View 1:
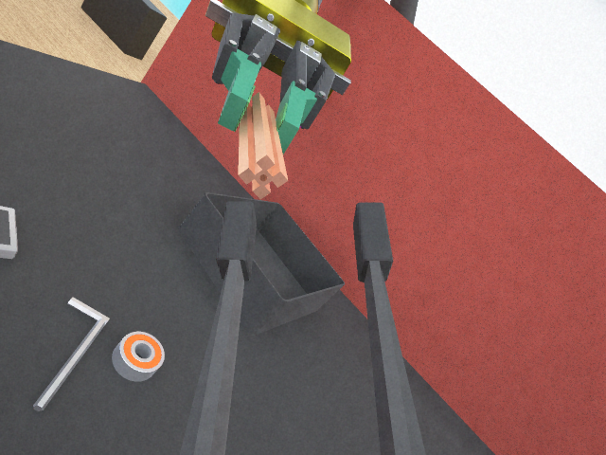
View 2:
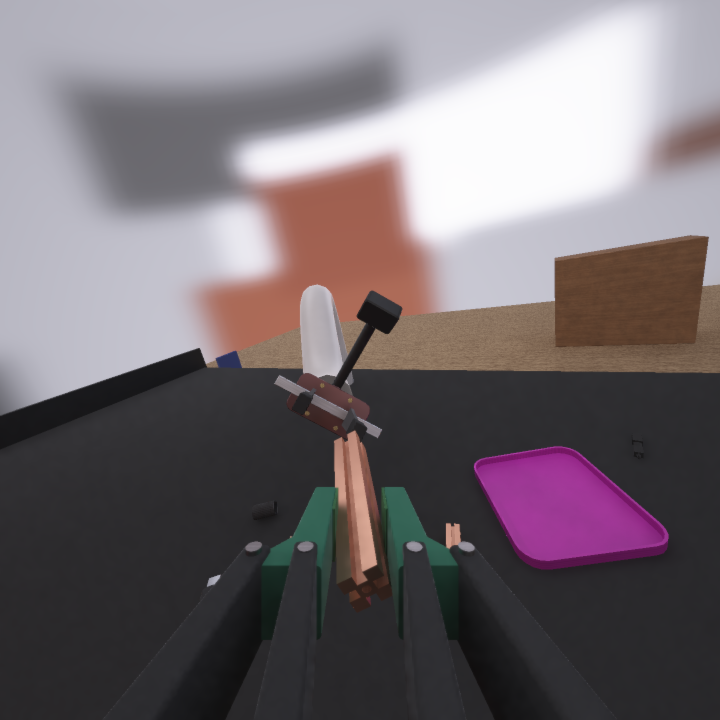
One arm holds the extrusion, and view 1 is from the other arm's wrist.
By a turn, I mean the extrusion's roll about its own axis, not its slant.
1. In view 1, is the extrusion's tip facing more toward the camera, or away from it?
Toward
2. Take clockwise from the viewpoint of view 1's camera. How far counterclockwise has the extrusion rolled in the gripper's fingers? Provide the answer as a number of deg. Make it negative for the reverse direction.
-27
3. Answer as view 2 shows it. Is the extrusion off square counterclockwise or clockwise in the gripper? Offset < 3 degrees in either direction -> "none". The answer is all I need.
Counterclockwise
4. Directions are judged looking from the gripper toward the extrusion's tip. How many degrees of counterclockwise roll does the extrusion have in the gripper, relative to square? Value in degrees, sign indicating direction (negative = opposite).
27
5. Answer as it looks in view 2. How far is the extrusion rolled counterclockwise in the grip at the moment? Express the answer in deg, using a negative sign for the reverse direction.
27
